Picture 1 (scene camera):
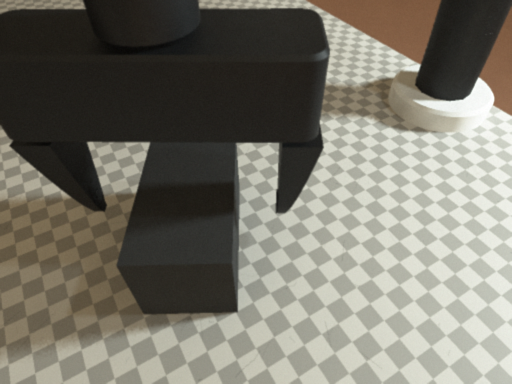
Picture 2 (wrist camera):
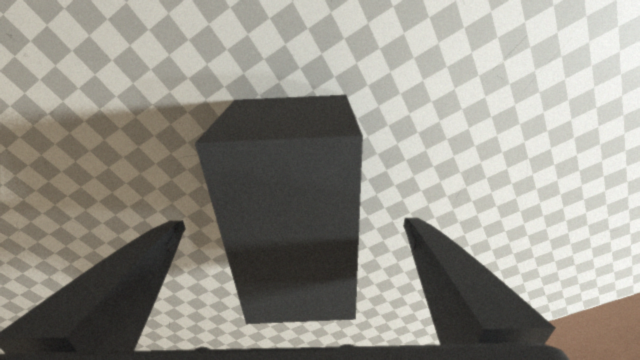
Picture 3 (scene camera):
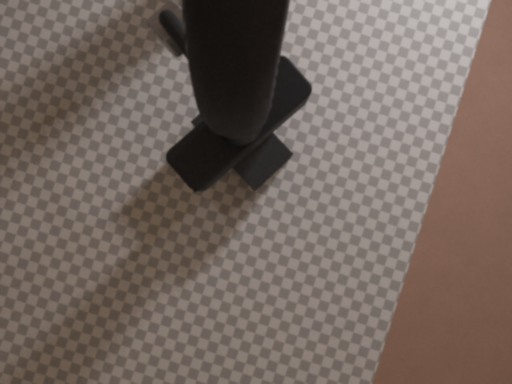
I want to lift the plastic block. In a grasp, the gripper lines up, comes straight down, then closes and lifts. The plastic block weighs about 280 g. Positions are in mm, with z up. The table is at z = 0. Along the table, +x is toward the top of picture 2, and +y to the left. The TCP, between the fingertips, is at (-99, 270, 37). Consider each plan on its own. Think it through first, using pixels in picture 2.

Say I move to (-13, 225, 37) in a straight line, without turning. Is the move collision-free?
Path of the gripper's tip: (294, 223) to (422, 13)
Height above the table: 37 mm to 37 mm
After 48 mm, a finger hits the plastic block at (199, 151).
Answer: No.

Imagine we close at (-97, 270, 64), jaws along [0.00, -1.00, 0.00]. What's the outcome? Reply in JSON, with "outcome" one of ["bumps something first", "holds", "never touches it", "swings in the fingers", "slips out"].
Open fingertips: (158, 265) and (425, 260)
Their height above the table: 64 mm
Way in: clear.
Between the pads: nothing. They close 9 mm short of it.
Answer: {"outcome": "never touches it"}

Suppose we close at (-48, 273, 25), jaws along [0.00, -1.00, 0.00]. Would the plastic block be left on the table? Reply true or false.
Open fingertips: (160, 110) and (407, 108)
Their height above the table: 25 mm
Way in: clear.
The fingers overlap it by 30 mm from their tips.
Width at the pads: 55 mm
Once gripped, the pads press on it about 5° from head-on.
Weight: about 280 g
Center of mass: (295, 210), 50 mm horizontally from the middle of where it's gripped
The pads can hold that.
Answer: false

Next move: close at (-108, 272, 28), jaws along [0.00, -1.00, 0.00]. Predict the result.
Open fingertips: (192, 226) and (392, 224)
Their height above the table: 28 mm
Way in: clear.
The fingers overlap it by 28 mm from their tips.
Width at the pads: 55 mm
Once gripped, the pads press on it head-on.
Weight: about 280 g
Center of mass: (295, 210), 9 mm horizontally from the middle of where it's gripped
The pads can hold that.
Answer: It's held firmly, and lifts cleanly.

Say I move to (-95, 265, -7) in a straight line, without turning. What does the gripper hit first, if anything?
Path of the gripper's tip: (294, 223) to (307, 170)
Height above the table: 37 mm to -7 mm
After 38 mm, a finger hits the table at (395, 173).
Answer: The table

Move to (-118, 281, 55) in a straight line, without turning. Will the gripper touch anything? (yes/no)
Path of the gripper's tip: (294, 223) to (271, 281)
Height above the table: 37 mm to 55 mm
Nothing is in the way.
Answer: no
